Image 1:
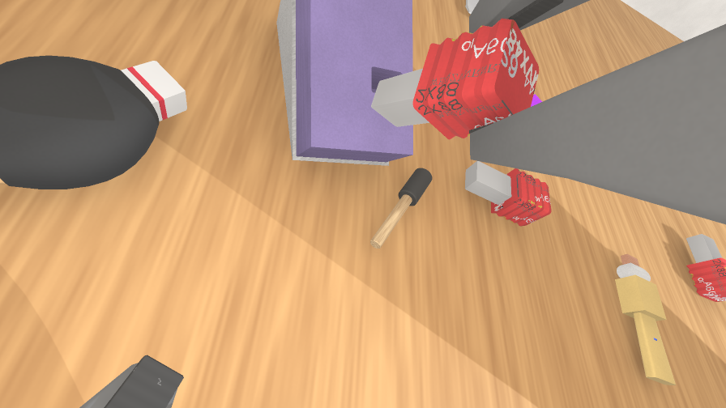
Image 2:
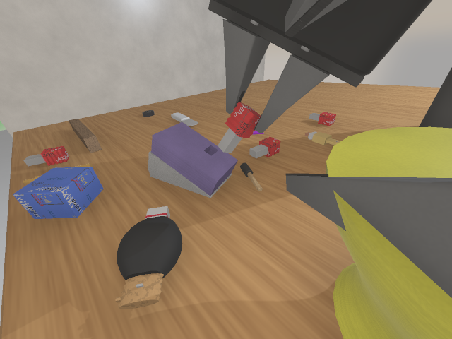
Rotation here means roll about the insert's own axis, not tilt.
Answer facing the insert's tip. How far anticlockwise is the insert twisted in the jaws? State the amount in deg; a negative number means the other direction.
19

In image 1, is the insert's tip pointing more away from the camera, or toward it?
Away

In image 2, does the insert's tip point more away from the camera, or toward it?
Away
